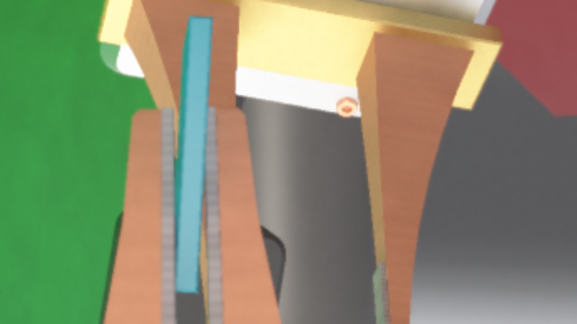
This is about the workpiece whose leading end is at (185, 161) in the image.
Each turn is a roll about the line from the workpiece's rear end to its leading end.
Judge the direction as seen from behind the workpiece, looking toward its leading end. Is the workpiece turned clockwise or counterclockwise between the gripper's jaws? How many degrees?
Clockwise, 4.2°

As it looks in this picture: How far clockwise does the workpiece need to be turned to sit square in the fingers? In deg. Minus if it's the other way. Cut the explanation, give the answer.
-4.2

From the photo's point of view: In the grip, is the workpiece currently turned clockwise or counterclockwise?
Clockwise

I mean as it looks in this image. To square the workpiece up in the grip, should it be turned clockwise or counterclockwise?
Counterclockwise
